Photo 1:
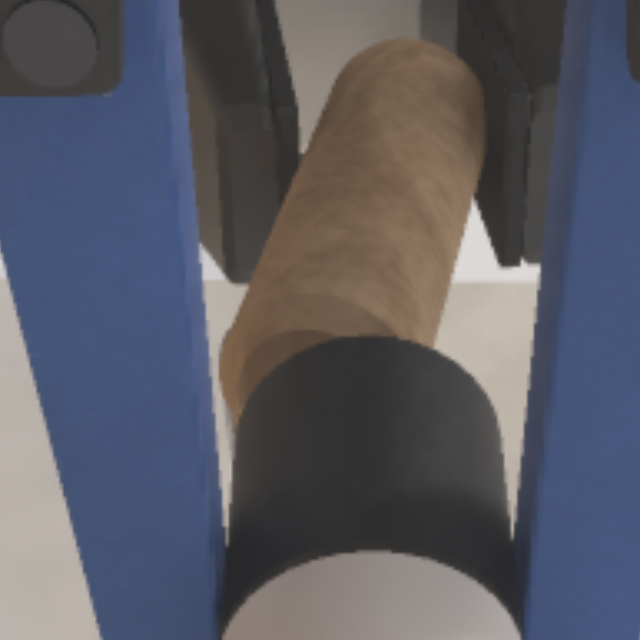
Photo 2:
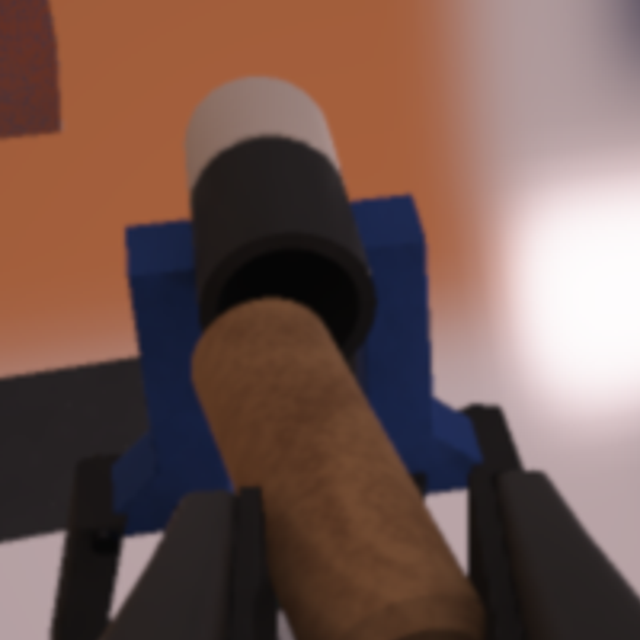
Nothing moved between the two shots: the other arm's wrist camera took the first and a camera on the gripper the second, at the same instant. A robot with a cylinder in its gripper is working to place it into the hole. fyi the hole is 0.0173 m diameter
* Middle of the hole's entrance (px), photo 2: [288, 310]
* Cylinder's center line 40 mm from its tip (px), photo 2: [369, 585]
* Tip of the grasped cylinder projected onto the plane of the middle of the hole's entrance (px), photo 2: [254, 331]
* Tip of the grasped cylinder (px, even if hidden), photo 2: [257, 351]
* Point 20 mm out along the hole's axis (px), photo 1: [365, 319]
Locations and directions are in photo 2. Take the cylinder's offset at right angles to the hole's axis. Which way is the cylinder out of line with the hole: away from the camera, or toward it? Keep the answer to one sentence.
It is out of line away from the camera.
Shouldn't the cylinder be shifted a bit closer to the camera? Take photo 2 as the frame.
Yes
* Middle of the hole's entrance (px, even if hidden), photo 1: [367, 453]
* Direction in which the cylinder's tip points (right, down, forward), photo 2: [-0.34, -0.58, 0.74]
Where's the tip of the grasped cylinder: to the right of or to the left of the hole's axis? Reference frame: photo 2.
Left
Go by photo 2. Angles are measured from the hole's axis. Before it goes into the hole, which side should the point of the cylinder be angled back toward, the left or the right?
It should be angled back toward the right.
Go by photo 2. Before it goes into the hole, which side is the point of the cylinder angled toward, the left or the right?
It's angled toward the left.
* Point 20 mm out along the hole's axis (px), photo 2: [308, 414]
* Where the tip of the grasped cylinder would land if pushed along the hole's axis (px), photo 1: [312, 430]
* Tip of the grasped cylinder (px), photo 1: [313, 399]
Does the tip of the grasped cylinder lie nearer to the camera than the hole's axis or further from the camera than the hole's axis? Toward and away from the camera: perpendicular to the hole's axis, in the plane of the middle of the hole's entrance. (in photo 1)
Nearer
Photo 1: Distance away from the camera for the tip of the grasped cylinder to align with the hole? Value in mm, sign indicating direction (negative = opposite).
2.2
